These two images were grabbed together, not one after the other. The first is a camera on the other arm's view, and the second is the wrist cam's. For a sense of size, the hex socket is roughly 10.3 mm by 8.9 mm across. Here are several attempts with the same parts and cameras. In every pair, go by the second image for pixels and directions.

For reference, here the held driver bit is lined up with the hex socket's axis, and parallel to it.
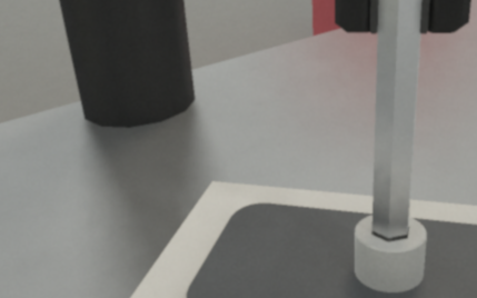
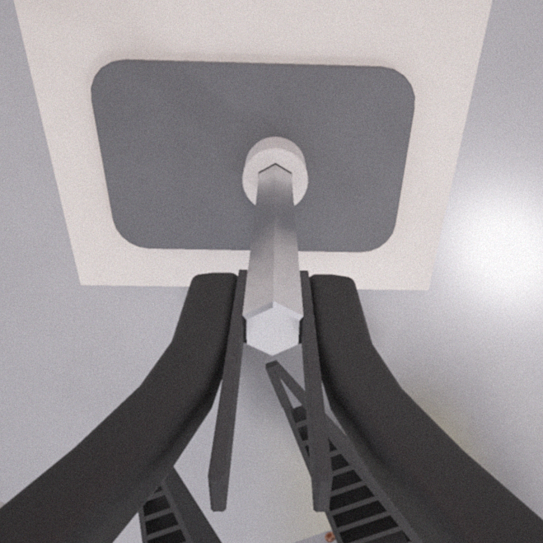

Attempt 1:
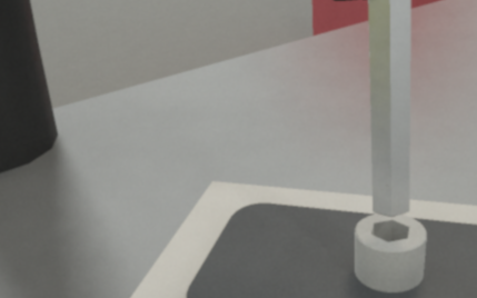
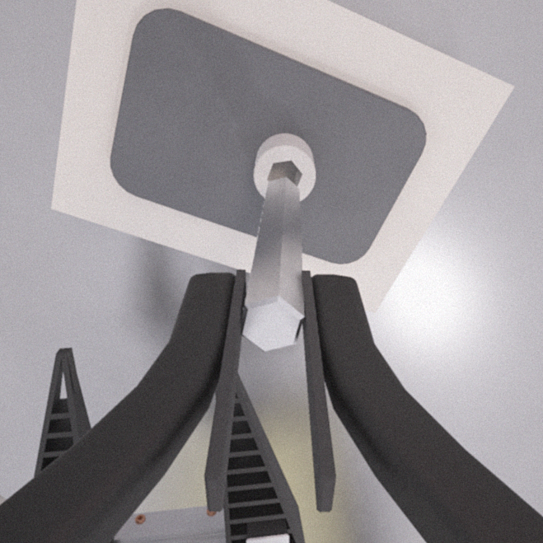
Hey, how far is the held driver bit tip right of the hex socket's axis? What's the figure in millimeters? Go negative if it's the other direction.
-0.7
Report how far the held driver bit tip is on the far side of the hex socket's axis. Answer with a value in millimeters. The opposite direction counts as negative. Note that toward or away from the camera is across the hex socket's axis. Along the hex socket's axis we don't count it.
1.9
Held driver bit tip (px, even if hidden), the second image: (282, 193)
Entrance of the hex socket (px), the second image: (284, 176)
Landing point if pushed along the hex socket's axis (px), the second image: (282, 183)

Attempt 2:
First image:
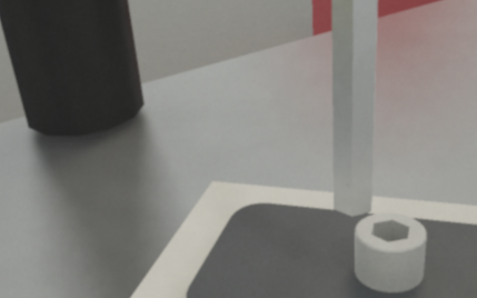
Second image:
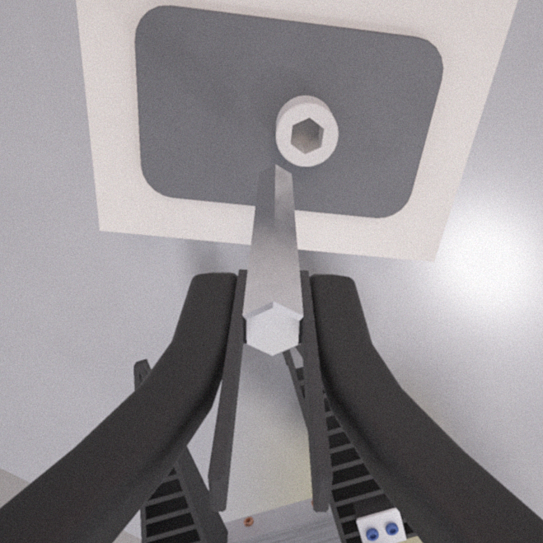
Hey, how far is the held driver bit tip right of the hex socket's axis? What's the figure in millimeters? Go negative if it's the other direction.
-9.8
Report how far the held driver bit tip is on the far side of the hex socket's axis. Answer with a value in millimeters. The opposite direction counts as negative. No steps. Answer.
8.0
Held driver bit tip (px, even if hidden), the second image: (275, 181)
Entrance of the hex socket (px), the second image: (307, 136)
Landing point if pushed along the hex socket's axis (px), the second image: (275, 167)
